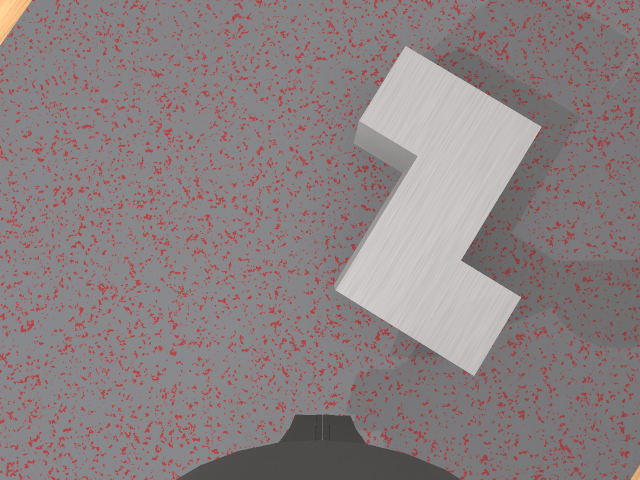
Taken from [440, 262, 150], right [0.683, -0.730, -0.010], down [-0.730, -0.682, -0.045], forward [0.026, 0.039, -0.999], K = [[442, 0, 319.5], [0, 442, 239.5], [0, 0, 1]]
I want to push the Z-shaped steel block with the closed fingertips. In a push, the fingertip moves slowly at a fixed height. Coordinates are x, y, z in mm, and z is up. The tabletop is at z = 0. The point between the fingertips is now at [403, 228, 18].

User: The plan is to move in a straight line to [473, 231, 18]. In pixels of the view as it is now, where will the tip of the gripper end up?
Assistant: [476, 251]

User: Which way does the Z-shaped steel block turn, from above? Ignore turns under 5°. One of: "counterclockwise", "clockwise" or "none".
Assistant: counterclockwise

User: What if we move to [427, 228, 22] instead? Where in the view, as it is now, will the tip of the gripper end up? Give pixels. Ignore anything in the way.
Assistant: [380, 373]

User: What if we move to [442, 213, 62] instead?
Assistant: [513, 426]

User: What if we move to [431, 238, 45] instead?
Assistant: [373, 355]
